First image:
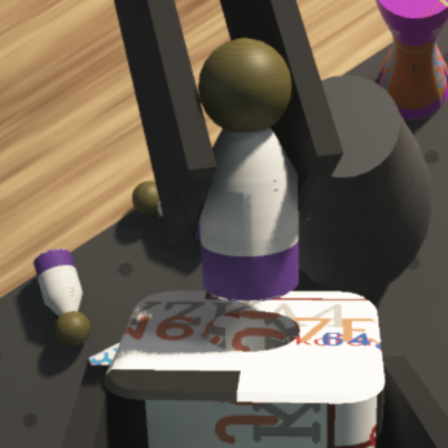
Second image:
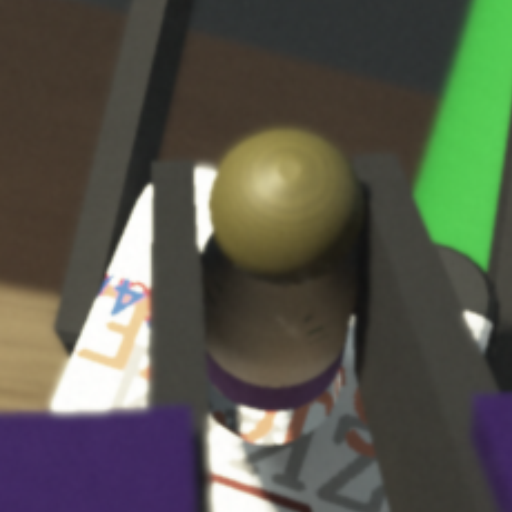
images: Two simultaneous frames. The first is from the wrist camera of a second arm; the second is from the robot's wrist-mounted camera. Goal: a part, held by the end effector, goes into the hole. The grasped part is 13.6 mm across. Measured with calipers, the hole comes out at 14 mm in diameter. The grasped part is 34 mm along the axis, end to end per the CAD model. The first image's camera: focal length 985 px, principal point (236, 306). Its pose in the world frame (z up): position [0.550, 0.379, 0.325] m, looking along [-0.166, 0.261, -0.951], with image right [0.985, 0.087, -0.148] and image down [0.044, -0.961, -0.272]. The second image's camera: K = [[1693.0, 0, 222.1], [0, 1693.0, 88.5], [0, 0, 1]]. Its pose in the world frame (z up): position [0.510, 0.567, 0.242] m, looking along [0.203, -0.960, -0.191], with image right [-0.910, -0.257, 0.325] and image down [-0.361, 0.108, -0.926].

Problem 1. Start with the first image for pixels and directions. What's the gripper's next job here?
It's lined up and straight, so slide it straight in.
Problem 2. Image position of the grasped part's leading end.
(250, 284)
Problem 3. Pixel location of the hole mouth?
(252, 330)
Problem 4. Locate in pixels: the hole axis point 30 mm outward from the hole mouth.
(247, 126)
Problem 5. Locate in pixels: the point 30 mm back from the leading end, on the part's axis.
(244, 71)
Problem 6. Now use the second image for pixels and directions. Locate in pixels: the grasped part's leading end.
(270, 344)
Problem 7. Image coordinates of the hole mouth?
(267, 373)
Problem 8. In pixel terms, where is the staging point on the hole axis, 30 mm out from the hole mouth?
(280, 236)
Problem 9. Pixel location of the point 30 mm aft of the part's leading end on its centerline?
(286, 195)
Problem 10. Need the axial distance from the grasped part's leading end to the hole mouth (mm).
7.2 mm
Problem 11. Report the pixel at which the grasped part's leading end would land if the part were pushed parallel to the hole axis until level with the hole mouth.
(268, 372)
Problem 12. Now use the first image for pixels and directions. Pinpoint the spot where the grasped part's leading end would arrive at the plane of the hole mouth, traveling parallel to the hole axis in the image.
(251, 330)
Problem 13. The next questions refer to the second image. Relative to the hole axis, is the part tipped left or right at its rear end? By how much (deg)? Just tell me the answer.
0°
